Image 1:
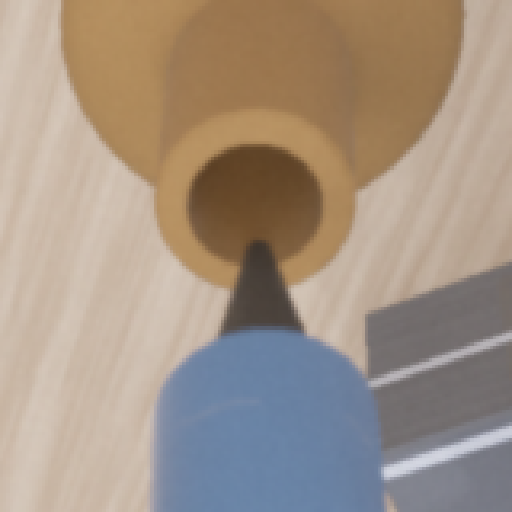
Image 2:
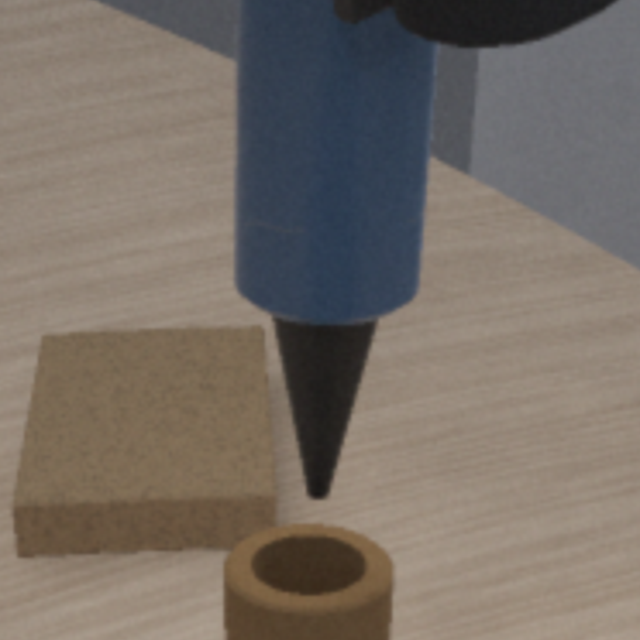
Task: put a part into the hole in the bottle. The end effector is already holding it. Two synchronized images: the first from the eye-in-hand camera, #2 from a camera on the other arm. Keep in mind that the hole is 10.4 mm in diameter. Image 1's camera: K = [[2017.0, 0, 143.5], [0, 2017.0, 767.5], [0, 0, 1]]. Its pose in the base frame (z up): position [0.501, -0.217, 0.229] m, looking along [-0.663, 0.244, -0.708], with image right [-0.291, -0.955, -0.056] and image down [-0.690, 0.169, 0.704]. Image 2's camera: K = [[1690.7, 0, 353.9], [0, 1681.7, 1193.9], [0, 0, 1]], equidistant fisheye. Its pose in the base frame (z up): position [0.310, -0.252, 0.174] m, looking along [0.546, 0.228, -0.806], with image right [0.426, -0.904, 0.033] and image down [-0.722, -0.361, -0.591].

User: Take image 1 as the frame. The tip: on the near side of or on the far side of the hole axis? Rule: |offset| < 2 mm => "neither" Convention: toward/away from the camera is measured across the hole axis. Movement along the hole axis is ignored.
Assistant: neither
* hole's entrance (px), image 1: (254, 207)
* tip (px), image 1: (258, 251)
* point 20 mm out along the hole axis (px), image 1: (249, 355)
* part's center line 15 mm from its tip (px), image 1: (262, 371)
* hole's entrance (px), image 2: (309, 564)
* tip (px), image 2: (318, 494)
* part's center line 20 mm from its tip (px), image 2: (326, 291)
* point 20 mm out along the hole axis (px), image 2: (313, 366)
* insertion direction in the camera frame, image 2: [-0.03, 0.59, 0.81]
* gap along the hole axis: 7.3 mm
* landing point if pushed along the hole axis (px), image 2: (316, 563)
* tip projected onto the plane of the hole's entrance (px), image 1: (260, 200)
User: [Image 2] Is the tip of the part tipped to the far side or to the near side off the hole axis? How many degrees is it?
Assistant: 2° to the far side
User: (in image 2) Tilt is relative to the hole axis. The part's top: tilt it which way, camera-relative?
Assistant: Away from the camera.
